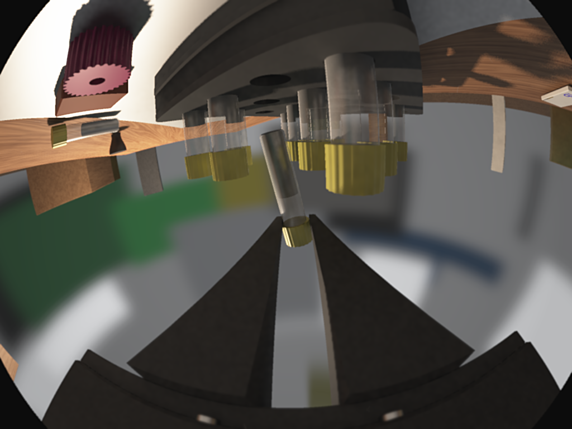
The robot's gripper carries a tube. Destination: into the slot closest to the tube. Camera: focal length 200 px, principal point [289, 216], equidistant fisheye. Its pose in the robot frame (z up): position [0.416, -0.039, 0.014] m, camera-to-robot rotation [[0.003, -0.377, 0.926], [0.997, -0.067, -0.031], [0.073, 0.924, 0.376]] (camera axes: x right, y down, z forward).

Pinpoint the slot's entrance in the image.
[266, 101]

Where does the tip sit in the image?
[271, 132]

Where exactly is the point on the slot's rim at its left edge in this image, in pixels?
[253, 103]

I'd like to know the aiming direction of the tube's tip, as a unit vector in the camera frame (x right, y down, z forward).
[-0.25, -0.91, -0.33]

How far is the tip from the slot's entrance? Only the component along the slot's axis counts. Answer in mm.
19.1 mm

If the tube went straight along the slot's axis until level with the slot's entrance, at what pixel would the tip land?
[268, 101]

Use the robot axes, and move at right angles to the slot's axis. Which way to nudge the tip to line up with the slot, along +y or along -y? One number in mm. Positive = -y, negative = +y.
1.5

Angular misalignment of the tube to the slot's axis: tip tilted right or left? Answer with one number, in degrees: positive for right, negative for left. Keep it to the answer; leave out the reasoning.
-10

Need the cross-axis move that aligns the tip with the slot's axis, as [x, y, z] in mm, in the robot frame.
[1.8, -1.5, 0.0]

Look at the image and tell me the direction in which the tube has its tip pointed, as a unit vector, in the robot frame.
[0.03, -0.17, -0.98]

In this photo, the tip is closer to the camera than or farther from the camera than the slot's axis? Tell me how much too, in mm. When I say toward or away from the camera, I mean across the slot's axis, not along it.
Can't tell exactly from this view: somewhere between 9.0 mm closer and 5.0 mm farther. A closer look or another angle would help.

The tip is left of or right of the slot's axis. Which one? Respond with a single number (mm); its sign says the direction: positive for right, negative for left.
1.3
